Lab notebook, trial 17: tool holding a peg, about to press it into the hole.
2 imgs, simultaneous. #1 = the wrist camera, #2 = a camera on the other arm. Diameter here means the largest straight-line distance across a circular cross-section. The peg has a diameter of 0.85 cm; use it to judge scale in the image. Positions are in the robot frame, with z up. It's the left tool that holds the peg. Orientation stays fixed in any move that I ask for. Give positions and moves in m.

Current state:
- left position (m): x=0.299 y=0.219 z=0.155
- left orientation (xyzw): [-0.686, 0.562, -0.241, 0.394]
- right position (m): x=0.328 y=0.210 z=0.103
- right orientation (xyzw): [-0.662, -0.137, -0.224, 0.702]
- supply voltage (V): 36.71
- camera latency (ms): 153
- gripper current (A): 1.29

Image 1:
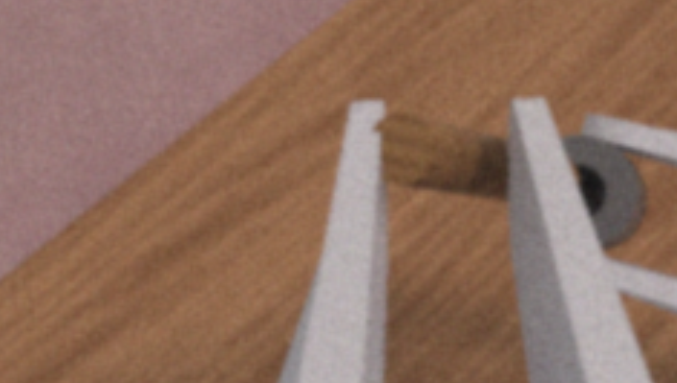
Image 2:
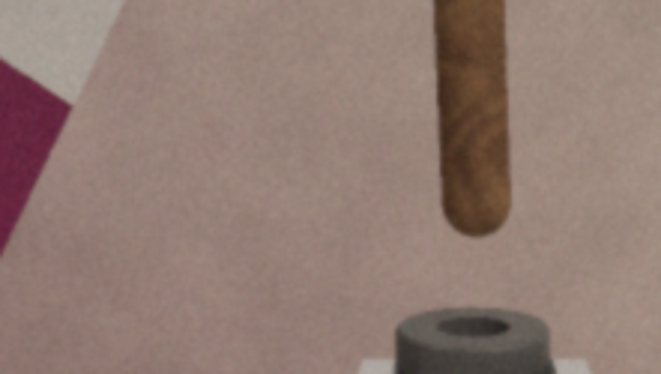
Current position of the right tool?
x=0.328 y=0.210 z=0.103
